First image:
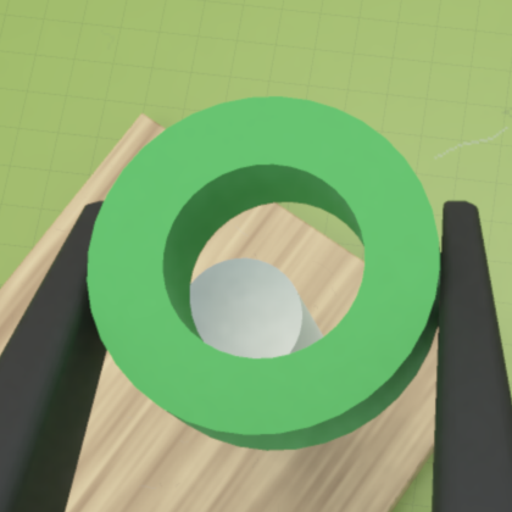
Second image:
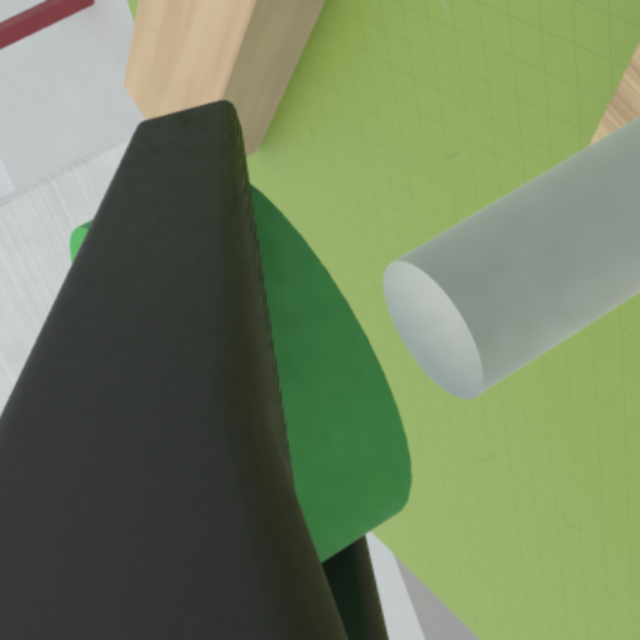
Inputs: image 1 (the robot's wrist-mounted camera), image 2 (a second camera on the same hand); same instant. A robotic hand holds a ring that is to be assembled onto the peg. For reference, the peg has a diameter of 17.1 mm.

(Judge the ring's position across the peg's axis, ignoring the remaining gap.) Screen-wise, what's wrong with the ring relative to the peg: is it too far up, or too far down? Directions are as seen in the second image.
It's too far up on the screen.
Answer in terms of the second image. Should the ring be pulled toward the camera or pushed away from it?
pushed
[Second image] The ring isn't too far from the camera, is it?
No, it isn't.
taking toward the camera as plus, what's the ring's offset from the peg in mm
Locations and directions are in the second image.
+5 mm
